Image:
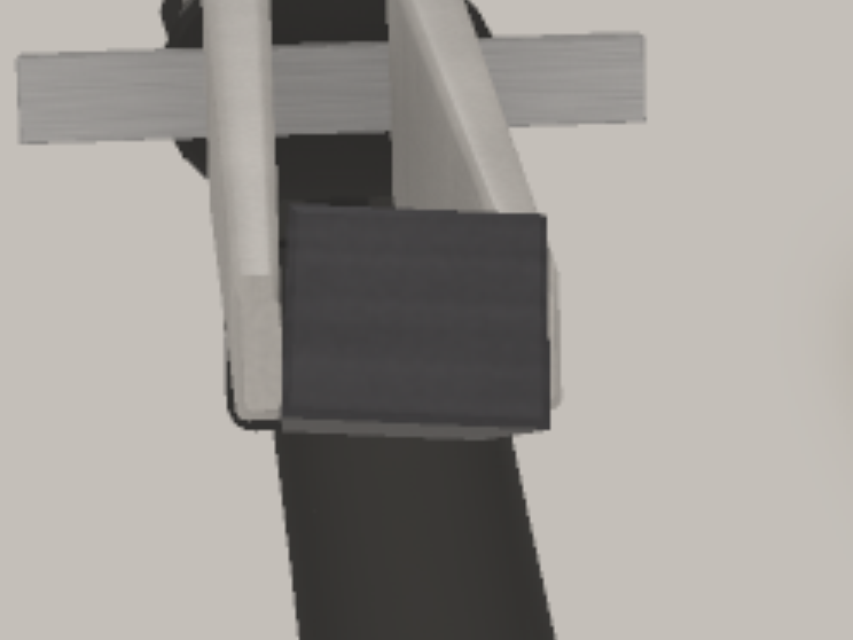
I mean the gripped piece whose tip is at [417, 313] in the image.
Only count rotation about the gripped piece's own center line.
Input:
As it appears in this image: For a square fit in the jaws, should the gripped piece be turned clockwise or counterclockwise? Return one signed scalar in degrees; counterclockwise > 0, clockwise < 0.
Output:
4
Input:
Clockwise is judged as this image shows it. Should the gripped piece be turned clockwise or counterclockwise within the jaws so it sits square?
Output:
counterclockwise
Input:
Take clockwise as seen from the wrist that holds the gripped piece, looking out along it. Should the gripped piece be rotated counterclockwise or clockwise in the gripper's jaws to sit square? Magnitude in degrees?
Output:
clockwise, 4 deg
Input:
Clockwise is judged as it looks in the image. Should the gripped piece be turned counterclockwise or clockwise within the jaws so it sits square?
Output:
counterclockwise
